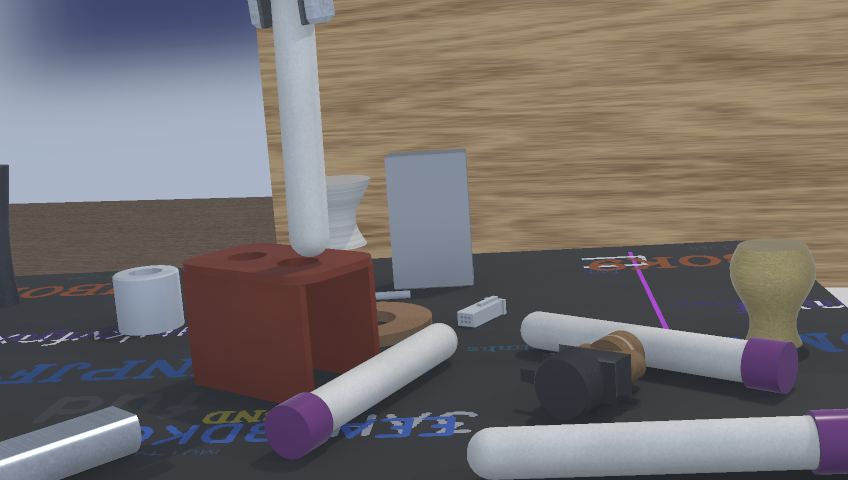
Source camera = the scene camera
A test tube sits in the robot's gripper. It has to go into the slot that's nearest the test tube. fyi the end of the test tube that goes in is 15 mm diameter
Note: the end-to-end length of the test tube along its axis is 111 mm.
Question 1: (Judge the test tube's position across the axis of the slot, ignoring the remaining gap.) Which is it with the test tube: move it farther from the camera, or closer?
Move it farther from the camera, 4 mm.

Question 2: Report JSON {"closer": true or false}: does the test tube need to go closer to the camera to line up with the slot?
{"closer": false}

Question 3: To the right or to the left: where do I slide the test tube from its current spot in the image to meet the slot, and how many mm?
To the left, 5 mm

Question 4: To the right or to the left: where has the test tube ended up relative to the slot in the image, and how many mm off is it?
To the right, 5 mm

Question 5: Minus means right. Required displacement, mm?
5 mm
